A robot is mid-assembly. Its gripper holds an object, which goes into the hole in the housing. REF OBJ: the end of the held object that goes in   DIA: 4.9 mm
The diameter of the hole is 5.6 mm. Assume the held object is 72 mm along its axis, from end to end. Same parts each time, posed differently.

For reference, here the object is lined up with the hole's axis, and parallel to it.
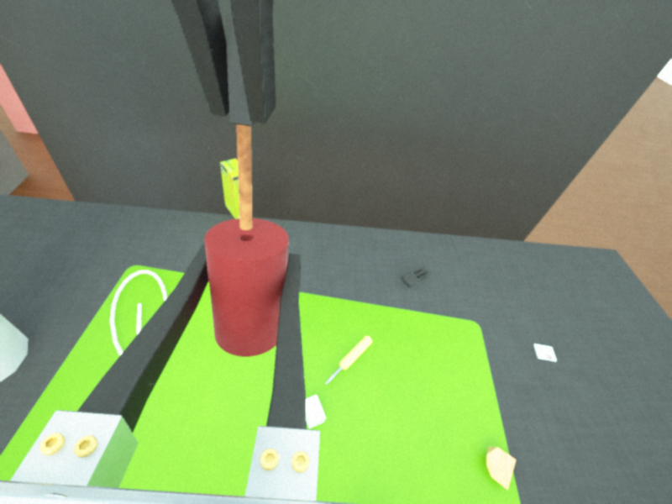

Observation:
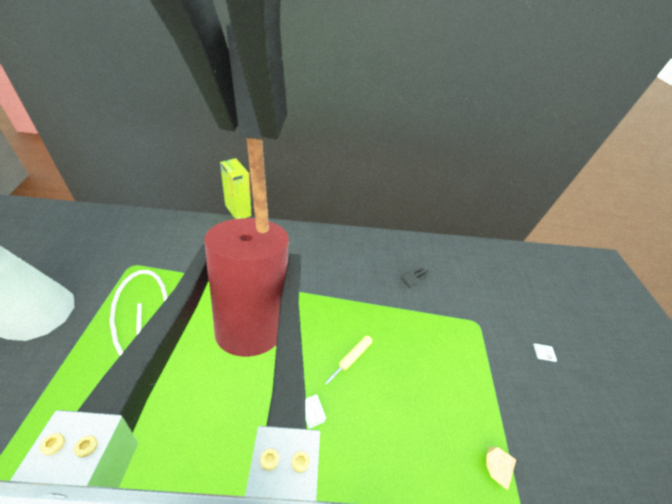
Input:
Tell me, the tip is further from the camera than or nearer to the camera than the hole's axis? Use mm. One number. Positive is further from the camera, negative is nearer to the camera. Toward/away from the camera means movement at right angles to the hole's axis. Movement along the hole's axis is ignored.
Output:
-2

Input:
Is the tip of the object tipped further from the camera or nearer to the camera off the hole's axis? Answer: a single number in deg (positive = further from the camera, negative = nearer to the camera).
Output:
12.2

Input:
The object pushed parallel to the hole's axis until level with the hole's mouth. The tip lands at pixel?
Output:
(262,239)

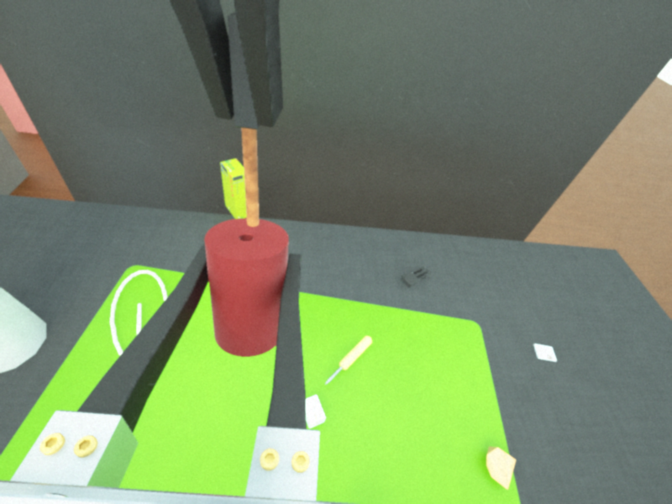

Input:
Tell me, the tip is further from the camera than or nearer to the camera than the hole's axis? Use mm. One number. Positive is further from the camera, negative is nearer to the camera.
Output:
2

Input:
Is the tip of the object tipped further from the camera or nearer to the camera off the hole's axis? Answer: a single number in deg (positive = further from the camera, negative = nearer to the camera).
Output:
8.2

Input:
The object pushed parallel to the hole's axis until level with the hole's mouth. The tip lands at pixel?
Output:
(253,234)

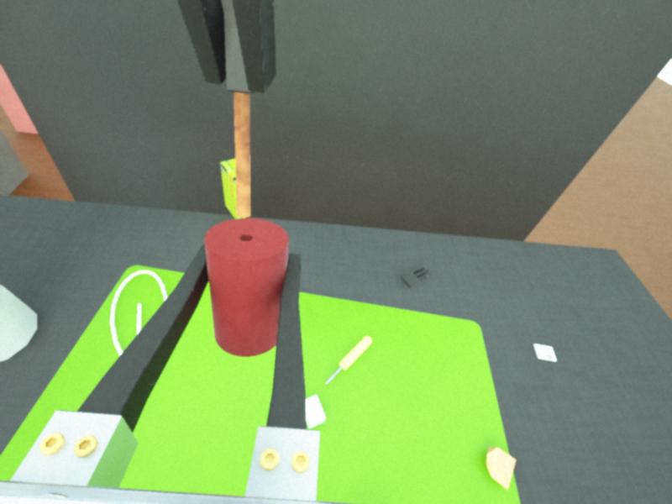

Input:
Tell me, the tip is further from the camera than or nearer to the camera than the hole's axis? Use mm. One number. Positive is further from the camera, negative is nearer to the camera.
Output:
-9

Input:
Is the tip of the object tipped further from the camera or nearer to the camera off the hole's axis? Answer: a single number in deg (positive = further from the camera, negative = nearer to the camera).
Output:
-6.9

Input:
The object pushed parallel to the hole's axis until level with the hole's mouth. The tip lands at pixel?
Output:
(244,249)

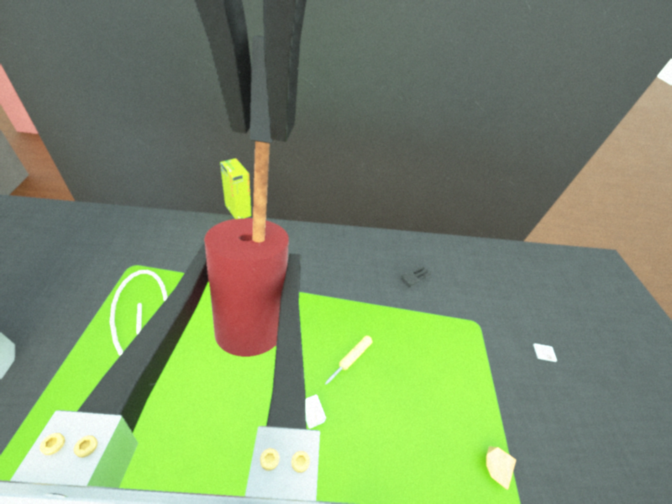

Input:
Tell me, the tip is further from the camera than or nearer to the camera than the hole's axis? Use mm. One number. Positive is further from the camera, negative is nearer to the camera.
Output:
-2

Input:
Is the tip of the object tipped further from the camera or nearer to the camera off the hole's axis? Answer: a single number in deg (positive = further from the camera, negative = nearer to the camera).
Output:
0.7

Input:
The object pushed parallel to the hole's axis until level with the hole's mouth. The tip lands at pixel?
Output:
(258,239)
